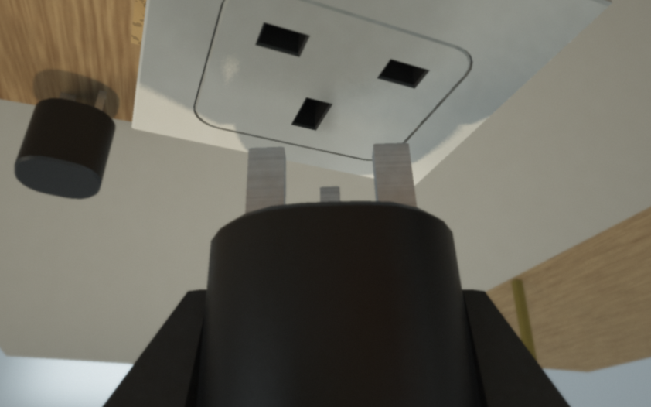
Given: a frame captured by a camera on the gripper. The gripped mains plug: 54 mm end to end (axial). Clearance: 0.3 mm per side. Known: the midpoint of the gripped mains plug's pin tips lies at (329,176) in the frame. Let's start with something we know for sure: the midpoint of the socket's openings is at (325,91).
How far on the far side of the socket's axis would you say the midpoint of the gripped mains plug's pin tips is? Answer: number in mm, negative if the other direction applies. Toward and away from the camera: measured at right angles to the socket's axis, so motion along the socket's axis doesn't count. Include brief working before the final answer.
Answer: Tip at (329,176), socket at (325,91)
Gap along the axis ≈ 9.9 mm
Pushed straight in, it lands at (329,134)
Its miss has a component of 42.9 px further from the camera
Scale that way ≈ 3.12 px/mm
Offset = 42.9 / 3.12 = 13.7 mm
So: 13.7
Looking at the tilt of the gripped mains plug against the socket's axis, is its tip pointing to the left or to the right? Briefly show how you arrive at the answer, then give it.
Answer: Tip at (329,176)
30 mm back along its center line: (335,331)
If it were straight, that would be at (328,331)
The difference has a component of 7.0 px to the right
At about 5.98 px/mm, that's 7.0 / 5.98 = 1.2 mm
Its rear end leans asin(1.2 / 30) = 2° that way, so its tip points to the left
So: Left
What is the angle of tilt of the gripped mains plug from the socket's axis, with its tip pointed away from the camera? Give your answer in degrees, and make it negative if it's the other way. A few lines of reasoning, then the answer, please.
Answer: If it were straight, the gripped mains plug would be seen about 60° from end-on
It's seen about 60° from end-on
Its rear end leans 60 - 60 = 0°
So: 0
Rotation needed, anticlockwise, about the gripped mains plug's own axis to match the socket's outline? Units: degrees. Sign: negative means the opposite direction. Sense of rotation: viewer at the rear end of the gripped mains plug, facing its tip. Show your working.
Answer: Across its tip, its midline runs from (257,178) to (401,173)
Matched to the socket, that would run from (258,164) to (393,187)
So it's rolled about 22° anticlockwise
So: -22
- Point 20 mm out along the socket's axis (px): (323,187)
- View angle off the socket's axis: 51°
